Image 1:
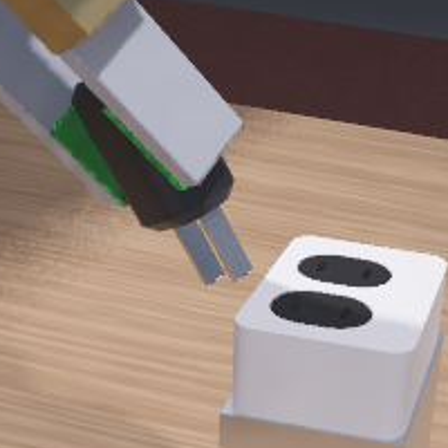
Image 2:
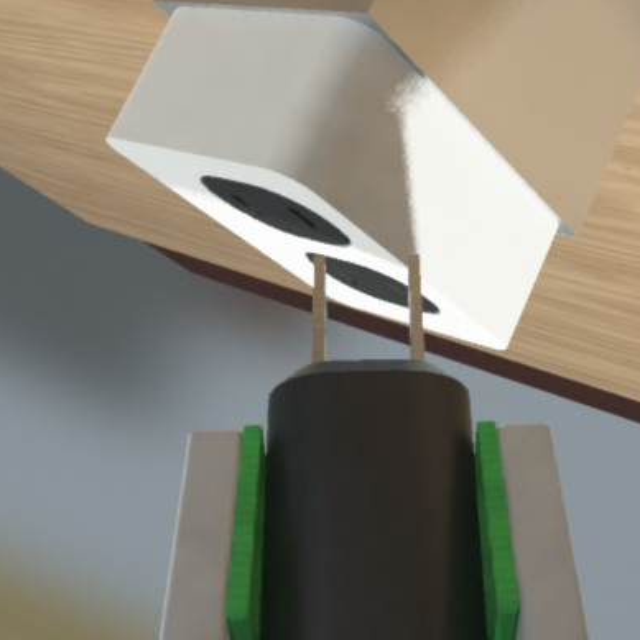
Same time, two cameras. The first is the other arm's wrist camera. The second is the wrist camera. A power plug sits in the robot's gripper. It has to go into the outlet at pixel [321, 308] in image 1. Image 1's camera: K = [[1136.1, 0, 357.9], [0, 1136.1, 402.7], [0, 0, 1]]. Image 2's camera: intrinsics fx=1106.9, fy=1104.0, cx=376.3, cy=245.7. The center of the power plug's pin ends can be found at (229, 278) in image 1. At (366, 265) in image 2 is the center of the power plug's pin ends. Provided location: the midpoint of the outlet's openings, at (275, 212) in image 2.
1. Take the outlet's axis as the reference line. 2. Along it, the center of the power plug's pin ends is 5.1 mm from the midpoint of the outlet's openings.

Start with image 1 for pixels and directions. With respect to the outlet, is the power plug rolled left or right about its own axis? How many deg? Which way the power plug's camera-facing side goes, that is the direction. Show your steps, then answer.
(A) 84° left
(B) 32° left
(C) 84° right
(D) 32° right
Across its leading end, its midline runs from (220, 284) to (238, 272)
Matched to the outlet, that would run from (225, 283) to (233, 273)
So it's rolled about 32° left
=> B

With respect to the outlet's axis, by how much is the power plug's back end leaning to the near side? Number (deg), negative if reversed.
-7

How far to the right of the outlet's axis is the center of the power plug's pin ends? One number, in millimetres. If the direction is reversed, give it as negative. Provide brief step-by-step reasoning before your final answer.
Leading end at (229, 278), outlet at (321, 308)
Gap along the axis ≈ 5.1 mm
Pushed straight in, it lands at (228, 297)
Its miss has a component of 93.3 px left
Scale that way ≈ 3.97 px/mm
Offset = 93.3 / 3.97 = 23.5 mm
=> -23.5

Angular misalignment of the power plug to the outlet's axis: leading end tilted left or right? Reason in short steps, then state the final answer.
Leading end at (229, 278)
20 mm back along its center line: (190, 207)
If it were straight, that would be at (232, 202)
The difference has a component of 42.1 px left
At about 4.14 px/mm, that's 42.1 / 4.14 = 10.2 mm
Its back end leans asin(10.2 / 20) = 31° that way, so its leading end points right
=> Right

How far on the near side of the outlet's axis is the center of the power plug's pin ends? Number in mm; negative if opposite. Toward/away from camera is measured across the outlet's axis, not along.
-3.6
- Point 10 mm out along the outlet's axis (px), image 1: (324, 271)
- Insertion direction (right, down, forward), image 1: [-0.09, 0.87, 0.48]
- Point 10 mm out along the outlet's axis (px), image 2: (246, 270)
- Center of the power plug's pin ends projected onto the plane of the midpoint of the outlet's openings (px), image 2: (382, 232)

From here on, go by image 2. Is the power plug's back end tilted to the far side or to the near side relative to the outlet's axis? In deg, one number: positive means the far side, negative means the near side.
-24
